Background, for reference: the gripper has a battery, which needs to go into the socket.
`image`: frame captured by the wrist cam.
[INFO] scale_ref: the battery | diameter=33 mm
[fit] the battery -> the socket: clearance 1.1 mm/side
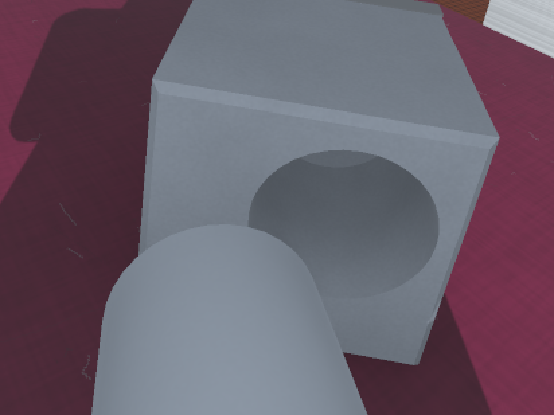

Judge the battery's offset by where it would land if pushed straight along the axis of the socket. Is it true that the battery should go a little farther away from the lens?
Yes
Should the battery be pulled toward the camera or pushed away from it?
pushed
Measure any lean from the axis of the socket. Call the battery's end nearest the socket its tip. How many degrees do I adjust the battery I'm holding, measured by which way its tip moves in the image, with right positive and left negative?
15°
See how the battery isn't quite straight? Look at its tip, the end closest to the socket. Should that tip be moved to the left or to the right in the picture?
Right
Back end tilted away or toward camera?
toward
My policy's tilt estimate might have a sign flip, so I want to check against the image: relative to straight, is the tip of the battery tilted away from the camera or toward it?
The tip is tilted away from the camera.
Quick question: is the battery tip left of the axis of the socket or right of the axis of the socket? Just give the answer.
Left
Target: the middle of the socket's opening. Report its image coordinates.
[342, 228]
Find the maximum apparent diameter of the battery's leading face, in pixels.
219
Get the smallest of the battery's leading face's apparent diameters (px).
182
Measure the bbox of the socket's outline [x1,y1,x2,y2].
[248, 150, 438, 298]
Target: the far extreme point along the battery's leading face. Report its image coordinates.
[214, 409]
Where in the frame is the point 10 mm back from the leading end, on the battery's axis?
[220, 372]
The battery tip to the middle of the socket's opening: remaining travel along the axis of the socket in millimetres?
23.3 mm
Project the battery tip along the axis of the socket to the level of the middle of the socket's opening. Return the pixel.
[232, 214]
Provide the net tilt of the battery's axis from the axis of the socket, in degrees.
18
